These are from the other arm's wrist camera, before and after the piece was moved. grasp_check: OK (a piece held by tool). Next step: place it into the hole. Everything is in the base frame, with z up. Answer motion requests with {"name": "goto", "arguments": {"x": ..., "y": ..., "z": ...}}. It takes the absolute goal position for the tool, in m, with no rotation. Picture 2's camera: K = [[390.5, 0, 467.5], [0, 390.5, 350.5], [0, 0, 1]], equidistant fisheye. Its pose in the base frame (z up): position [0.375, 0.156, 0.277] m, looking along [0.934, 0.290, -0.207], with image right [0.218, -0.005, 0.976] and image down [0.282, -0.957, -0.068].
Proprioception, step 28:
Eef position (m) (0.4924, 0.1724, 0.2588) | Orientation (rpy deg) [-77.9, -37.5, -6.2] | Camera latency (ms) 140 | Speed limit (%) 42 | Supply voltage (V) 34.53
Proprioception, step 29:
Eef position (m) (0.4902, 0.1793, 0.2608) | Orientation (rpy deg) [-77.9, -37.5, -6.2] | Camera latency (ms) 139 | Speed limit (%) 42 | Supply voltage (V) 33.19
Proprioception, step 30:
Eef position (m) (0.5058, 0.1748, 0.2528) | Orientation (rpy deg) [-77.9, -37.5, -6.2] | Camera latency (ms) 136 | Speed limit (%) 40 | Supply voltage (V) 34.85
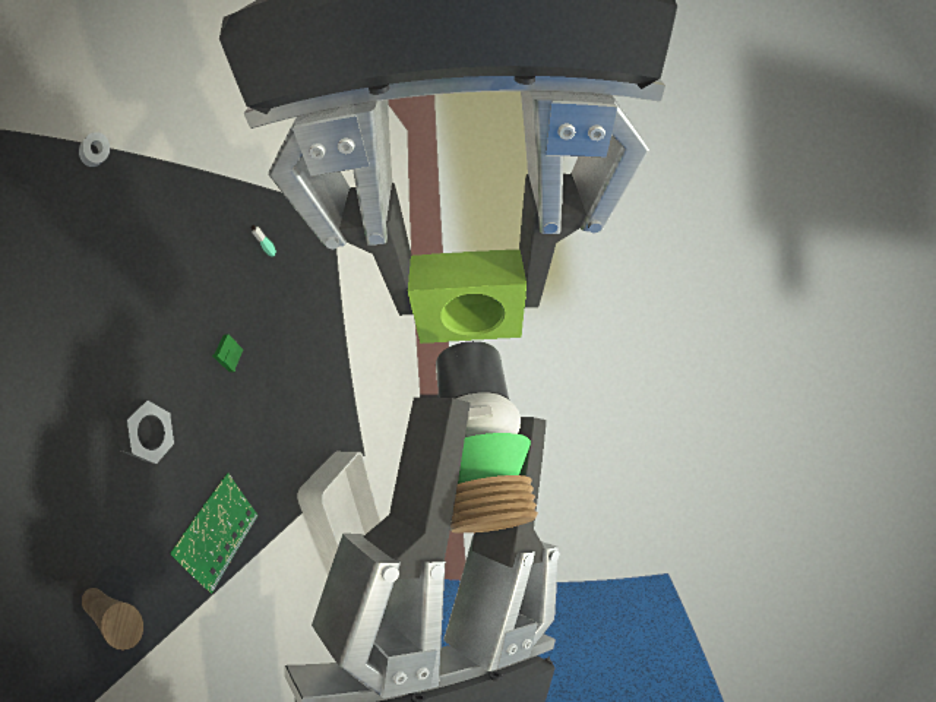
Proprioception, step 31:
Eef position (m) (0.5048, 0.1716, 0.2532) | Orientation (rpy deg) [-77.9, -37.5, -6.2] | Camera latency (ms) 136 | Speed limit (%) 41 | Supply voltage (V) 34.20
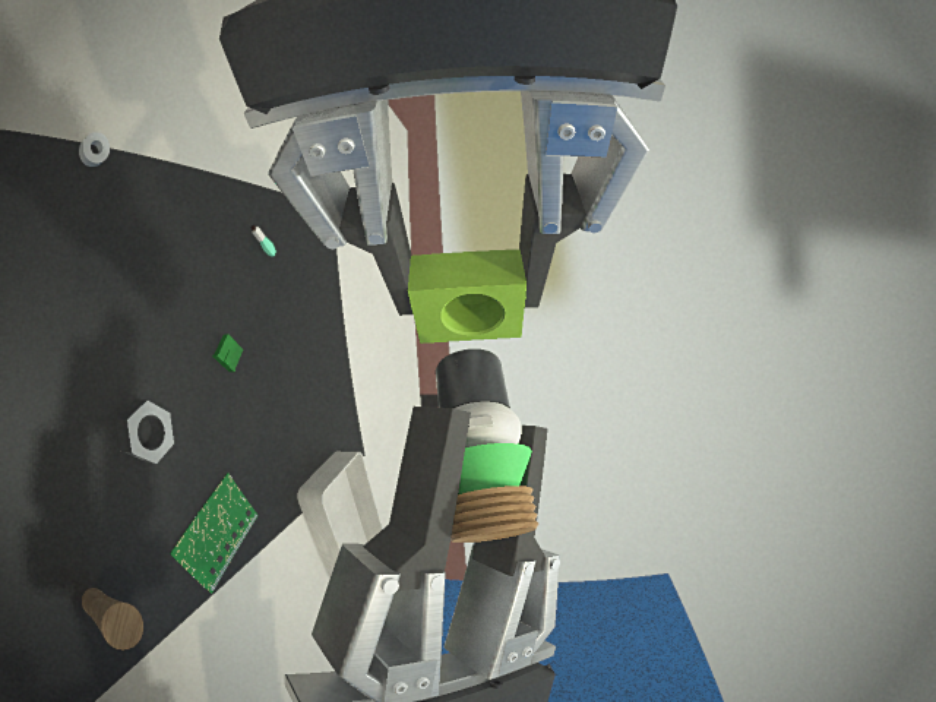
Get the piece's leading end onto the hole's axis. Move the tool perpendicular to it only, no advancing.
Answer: {"name": "goto", "arguments": {"x": 0.5073, "y": 0.1711, "z": 0.2557}}
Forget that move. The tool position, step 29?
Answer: (0.4902, 0.1793, 0.2608)
